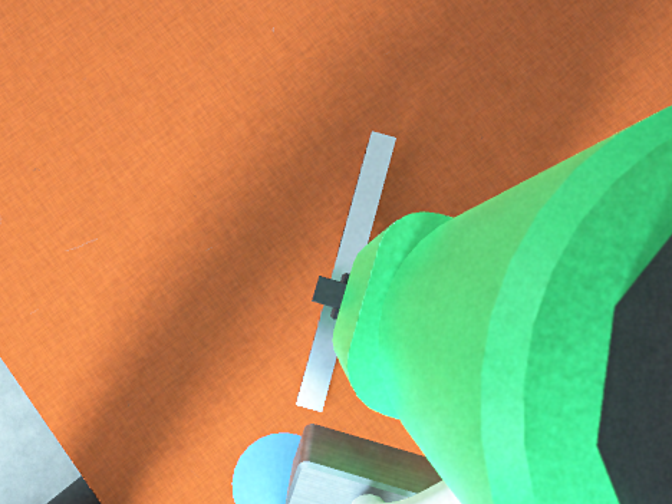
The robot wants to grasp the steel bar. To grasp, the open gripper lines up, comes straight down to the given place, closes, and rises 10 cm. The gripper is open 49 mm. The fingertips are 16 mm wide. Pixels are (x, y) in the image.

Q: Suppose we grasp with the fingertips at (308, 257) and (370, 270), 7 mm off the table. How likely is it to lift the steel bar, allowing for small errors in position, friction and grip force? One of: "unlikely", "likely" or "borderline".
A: likely
